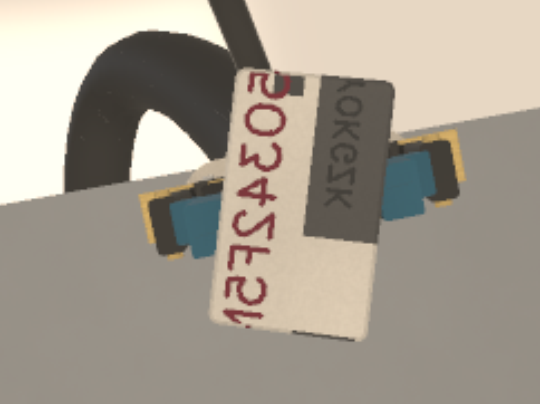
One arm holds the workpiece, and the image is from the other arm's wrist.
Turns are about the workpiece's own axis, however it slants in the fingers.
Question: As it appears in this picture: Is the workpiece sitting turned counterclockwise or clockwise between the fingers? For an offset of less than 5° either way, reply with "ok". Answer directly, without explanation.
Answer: Clockwise

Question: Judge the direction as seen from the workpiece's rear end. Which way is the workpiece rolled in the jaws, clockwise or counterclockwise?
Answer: Counterclockwise

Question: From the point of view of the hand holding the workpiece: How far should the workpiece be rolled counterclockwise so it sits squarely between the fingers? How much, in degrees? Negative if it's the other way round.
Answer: -17.9
